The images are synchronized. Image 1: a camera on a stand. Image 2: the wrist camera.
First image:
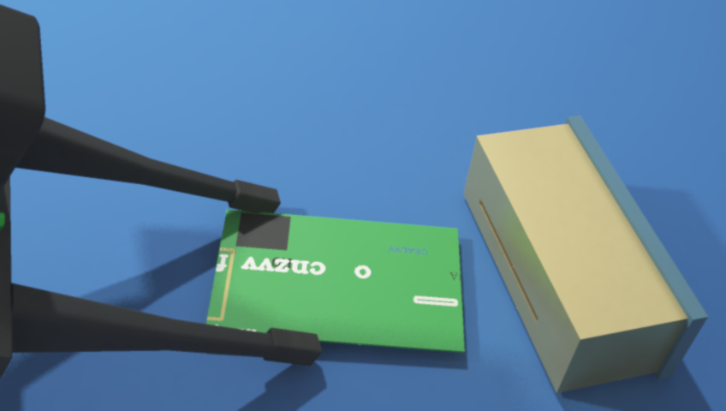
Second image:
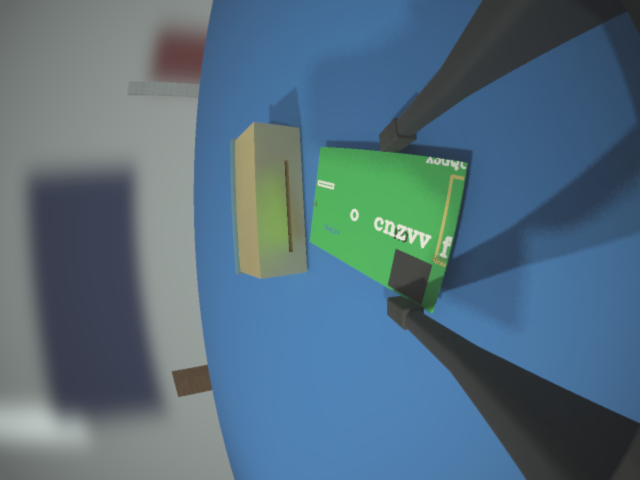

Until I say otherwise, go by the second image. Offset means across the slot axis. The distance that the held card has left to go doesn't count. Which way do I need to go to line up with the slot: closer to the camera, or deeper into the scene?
Closer to the camera.
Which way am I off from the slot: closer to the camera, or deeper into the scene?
Deeper into the scene.
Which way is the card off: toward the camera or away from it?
Away from the camera, 8 mm.
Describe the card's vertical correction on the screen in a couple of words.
Move it down
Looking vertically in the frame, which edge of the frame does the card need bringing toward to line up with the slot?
The bottom edge
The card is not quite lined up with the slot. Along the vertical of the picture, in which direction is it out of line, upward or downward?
Upward
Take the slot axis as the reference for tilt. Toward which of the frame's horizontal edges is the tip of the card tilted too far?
Toward the top edge
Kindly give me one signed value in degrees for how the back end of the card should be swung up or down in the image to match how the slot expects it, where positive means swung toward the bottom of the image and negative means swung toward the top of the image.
-16.5°
